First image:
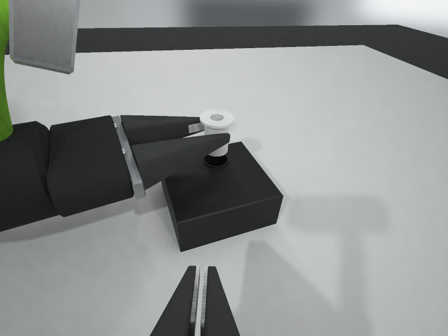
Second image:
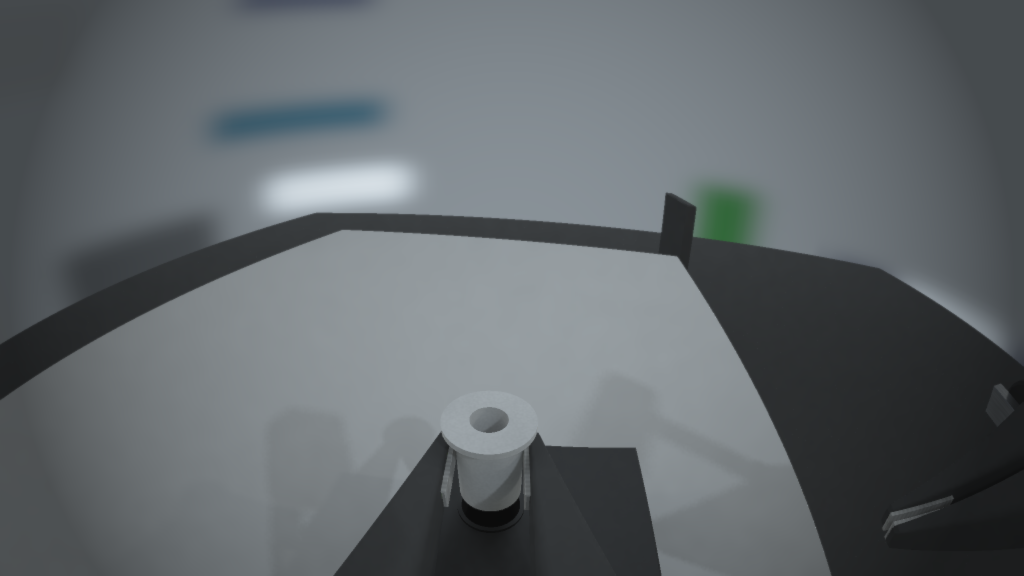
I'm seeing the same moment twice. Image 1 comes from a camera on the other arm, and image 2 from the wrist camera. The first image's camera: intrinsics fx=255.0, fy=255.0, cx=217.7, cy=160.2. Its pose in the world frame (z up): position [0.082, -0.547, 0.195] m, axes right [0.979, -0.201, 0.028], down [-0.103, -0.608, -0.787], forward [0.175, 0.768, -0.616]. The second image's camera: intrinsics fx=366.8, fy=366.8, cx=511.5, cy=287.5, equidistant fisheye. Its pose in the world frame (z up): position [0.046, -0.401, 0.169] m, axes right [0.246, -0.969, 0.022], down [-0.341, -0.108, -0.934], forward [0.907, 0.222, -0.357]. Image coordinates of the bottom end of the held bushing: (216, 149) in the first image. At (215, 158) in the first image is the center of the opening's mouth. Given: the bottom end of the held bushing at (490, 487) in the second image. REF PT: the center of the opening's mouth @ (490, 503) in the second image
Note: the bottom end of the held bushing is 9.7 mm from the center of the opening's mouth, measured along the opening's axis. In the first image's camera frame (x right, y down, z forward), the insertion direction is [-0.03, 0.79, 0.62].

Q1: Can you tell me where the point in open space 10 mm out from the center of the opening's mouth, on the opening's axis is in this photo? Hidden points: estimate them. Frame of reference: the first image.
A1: (216, 149)
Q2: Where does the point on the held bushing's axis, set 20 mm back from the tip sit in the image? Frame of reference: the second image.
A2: (489, 445)
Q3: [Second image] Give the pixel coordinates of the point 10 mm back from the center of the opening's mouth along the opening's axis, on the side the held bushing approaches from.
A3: (490, 486)
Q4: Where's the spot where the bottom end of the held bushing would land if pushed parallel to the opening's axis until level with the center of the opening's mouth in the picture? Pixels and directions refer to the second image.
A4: (490, 503)
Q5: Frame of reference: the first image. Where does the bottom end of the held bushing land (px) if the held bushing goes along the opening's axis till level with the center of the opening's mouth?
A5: (215, 158)
